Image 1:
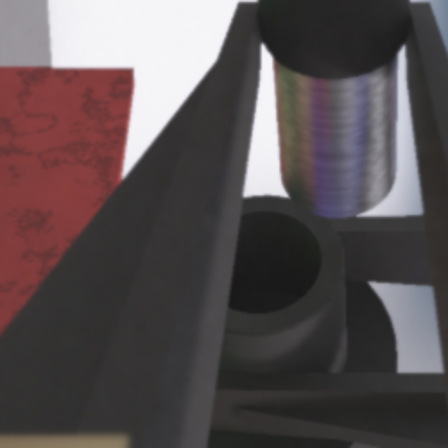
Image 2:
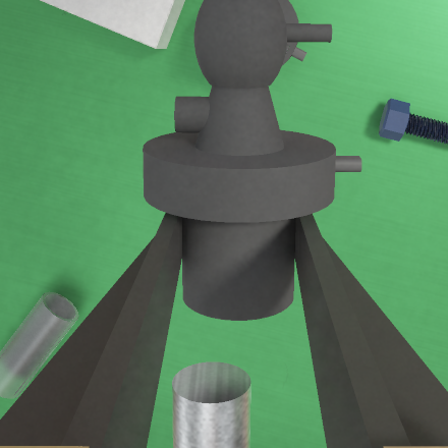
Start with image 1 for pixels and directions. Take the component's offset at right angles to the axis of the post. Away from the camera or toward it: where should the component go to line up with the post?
Away from it
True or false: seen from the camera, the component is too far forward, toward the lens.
True
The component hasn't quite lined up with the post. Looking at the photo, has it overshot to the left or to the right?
It has overshot to the left.
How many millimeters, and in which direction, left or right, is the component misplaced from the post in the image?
11.3 mm, left
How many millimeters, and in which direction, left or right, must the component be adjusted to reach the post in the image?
11.3 mm, right
